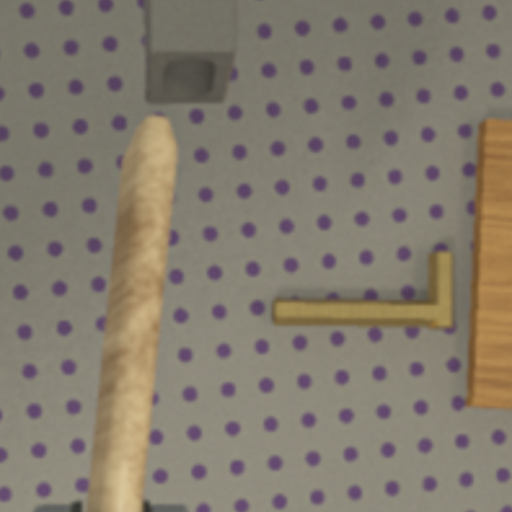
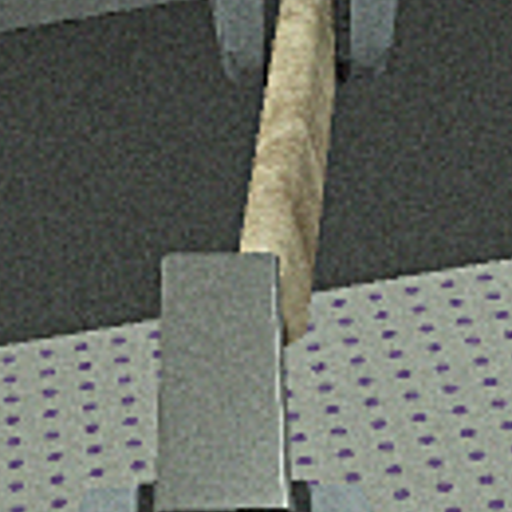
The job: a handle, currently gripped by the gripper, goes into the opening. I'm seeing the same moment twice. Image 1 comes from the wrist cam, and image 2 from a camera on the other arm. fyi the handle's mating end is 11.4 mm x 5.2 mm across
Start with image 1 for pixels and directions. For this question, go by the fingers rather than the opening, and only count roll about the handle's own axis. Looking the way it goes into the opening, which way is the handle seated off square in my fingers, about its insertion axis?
Clockwise
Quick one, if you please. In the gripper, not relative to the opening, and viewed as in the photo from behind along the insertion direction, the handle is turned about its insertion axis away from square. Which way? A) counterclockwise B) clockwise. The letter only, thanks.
B
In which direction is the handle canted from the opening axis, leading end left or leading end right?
Right
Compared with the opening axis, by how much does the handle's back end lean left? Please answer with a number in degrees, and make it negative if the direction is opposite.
+6
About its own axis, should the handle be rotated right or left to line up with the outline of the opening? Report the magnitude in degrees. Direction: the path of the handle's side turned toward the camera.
Left, 16°
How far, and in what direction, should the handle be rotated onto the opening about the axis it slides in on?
16 degrees counterclockwise
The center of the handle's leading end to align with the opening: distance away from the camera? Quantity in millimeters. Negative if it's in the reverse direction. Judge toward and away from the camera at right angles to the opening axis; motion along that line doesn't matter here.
-3
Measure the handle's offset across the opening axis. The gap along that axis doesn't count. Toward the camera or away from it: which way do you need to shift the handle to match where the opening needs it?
Toward
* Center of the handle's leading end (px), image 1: (152, 125)
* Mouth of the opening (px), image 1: (188, 79)
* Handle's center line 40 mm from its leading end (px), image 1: (121, 433)
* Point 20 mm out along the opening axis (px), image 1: (190, 235)
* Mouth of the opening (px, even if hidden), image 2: (221, 327)
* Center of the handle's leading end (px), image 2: (268, 322)
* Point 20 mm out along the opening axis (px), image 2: (220, 212)
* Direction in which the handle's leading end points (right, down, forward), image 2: [-0.11, 0.66, -0.75]
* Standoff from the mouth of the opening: 5 mm
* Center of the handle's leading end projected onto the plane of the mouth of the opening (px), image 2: (270, 352)
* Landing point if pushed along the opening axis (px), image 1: (152, 88)
